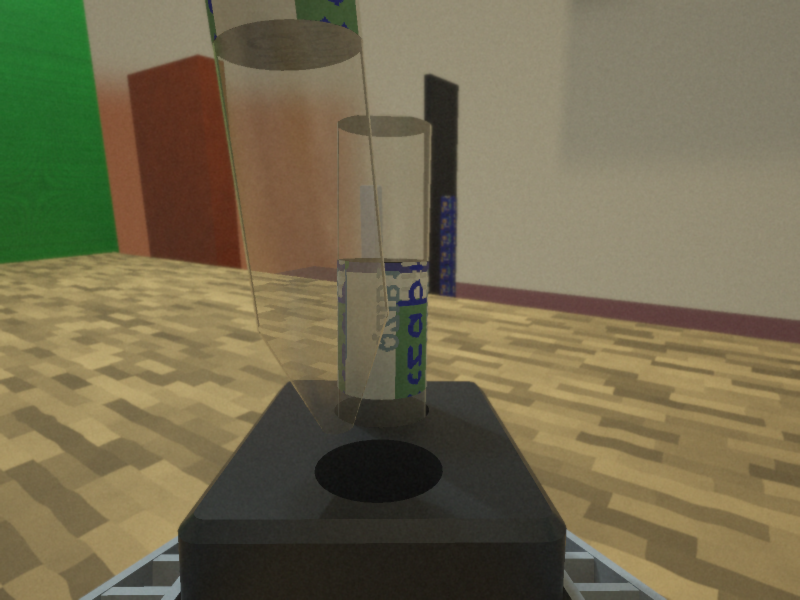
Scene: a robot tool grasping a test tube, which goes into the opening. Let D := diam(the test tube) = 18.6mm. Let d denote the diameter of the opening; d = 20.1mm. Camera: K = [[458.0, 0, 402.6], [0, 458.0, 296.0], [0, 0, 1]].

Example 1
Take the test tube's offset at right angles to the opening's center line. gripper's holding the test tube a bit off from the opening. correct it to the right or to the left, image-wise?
to the right
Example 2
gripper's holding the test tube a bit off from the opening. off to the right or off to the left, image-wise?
to the left
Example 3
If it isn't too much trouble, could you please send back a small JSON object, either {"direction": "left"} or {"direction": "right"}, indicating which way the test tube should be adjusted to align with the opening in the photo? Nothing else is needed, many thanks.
{"direction": "right"}
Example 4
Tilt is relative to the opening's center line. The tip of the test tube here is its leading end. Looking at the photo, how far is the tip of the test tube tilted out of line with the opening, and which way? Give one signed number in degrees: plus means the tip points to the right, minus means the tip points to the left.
6°
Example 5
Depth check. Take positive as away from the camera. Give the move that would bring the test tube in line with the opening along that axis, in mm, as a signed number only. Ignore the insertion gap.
+2.0
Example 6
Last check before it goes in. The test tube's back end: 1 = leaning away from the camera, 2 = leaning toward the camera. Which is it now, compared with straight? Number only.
2
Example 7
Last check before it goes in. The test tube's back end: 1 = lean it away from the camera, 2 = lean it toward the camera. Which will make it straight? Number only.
1
